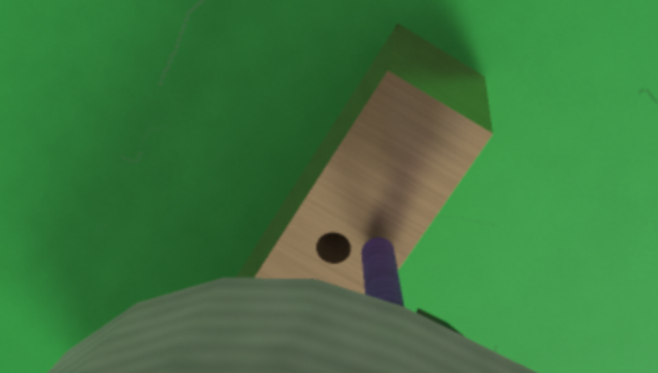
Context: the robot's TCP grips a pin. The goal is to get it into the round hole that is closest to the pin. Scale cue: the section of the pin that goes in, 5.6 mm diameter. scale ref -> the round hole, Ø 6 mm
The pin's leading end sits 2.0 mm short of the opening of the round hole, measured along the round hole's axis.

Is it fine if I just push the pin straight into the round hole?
No. Tilt the pin's rear end 6.7 degrees left and 4.1 degrees to the far side, pivoting on its tip. Shift the pin 7.4 mm left and 1.9 mm to the far side. Then guide it straight in.
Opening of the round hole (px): (333, 248)
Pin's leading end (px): (377, 251)
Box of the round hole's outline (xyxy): [316, 232, 351, 263]
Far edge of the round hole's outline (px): (330, 263)
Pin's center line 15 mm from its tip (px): (383, 294)
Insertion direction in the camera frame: [-0.02, -0.32, 0.95]
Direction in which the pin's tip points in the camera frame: [-0.14, -0.27, 0.95]
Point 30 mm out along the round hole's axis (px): (308, 349)
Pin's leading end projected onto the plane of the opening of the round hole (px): (378, 246)
